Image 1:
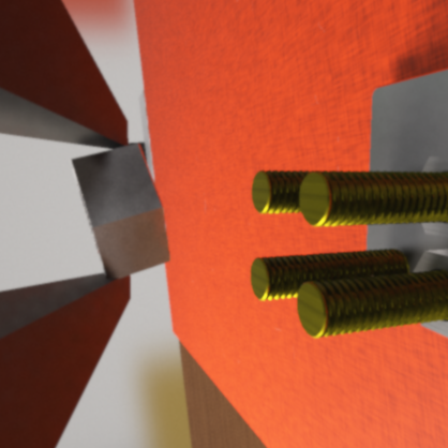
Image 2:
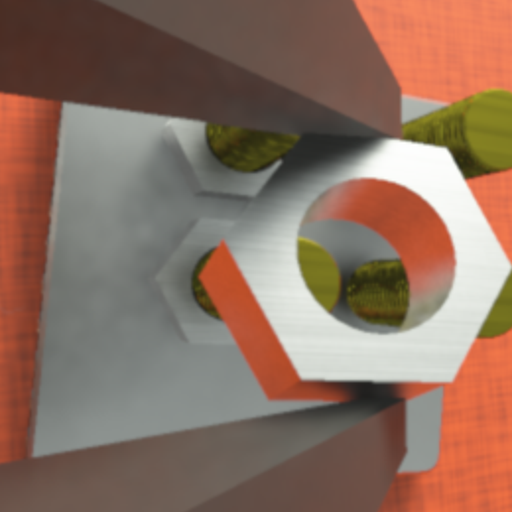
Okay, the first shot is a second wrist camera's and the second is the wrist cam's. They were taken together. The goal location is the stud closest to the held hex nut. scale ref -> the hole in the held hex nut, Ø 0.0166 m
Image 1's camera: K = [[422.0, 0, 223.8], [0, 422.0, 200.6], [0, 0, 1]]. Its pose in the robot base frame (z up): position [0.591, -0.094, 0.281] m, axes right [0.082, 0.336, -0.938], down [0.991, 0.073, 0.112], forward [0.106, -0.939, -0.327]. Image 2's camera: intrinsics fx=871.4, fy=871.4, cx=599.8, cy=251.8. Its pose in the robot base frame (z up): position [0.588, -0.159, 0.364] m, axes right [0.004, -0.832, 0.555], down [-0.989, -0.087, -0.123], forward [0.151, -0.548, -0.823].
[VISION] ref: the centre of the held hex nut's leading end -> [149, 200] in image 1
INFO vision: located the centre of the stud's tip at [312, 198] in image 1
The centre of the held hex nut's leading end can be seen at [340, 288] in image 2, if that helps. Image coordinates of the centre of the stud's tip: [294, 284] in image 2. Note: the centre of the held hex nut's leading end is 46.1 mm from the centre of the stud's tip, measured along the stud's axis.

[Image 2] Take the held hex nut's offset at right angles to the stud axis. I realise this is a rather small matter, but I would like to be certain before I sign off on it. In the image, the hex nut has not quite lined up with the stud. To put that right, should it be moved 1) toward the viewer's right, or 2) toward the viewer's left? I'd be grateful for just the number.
1

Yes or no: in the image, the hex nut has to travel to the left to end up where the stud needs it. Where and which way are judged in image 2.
No

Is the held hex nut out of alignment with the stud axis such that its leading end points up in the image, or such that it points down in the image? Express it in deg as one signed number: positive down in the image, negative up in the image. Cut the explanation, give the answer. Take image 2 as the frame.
15

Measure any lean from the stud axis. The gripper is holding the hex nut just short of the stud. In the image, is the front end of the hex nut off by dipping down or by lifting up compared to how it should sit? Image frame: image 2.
down

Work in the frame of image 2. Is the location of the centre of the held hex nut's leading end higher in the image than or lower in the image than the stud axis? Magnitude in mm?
lower, 0.1 mm
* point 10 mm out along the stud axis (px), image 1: [280, 199]
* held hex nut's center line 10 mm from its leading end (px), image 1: [104, 213]
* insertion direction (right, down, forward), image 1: [0.94, -0.01, 0.34]
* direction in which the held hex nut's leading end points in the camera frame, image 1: [0.91, -0.28, 0.32]
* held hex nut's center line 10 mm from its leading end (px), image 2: [368, 263]
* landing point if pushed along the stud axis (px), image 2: [251, 285]
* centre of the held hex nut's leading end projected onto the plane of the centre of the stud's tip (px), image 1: [325, 198]
